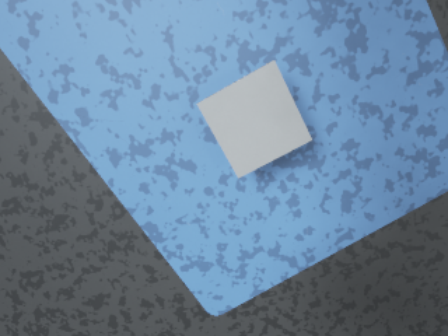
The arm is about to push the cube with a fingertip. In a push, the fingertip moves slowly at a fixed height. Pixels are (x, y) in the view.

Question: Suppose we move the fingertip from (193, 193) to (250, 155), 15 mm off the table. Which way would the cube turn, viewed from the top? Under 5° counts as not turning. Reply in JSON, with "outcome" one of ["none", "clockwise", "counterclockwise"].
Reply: {"outcome": "counterclockwise"}
